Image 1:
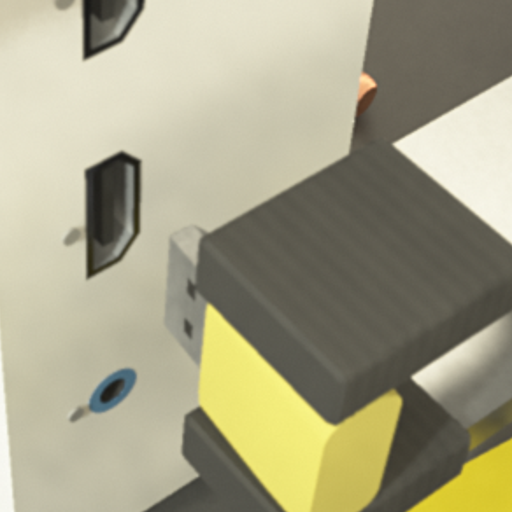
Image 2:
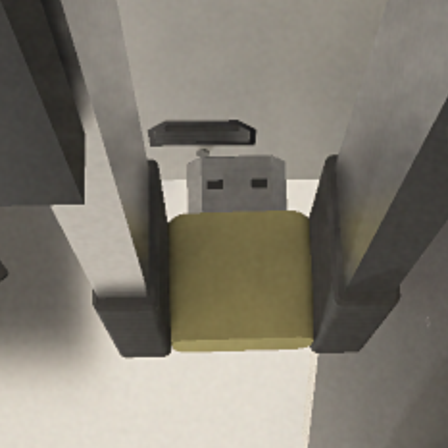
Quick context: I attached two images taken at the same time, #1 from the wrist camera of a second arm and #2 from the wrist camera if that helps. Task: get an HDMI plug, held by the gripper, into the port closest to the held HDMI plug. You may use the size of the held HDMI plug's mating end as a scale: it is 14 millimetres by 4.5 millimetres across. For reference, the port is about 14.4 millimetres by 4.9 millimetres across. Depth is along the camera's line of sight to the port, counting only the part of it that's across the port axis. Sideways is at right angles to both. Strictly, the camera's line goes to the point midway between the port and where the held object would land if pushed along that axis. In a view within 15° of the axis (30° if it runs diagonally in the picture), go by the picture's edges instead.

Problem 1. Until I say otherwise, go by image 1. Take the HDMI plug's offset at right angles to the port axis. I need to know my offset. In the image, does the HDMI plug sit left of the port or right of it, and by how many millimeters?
Right of it, 0.9 mm
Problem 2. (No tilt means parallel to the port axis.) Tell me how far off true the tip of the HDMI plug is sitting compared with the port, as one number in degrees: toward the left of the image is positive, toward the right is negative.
-4°
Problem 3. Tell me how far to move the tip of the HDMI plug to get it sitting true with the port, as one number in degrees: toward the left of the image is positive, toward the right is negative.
4°
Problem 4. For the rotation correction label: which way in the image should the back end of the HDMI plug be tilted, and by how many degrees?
Right, 4°
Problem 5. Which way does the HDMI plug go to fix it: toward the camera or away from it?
Toward the camera, 6.0 mm.
